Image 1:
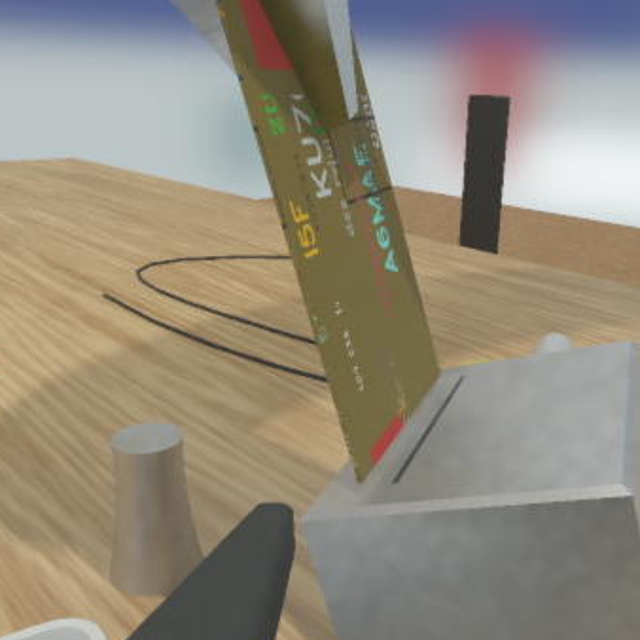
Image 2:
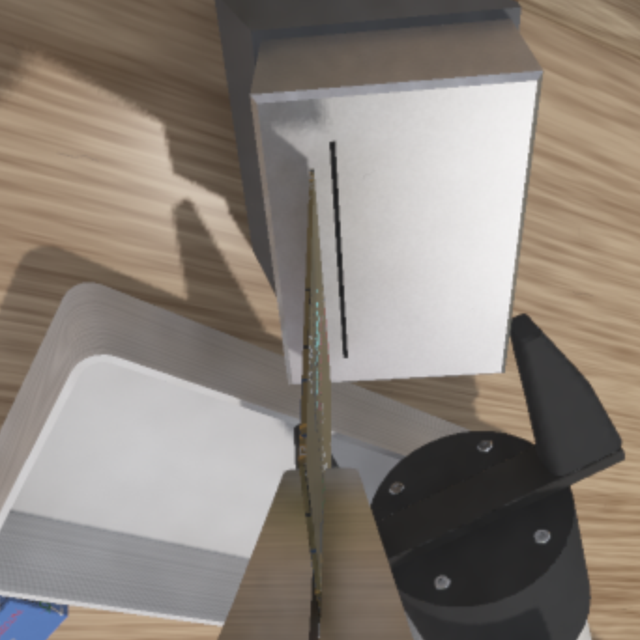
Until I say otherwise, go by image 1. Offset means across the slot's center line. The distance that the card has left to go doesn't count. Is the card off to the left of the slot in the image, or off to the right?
It's off to the left.
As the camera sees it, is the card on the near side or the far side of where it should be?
the near side
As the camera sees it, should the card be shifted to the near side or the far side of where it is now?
the far side
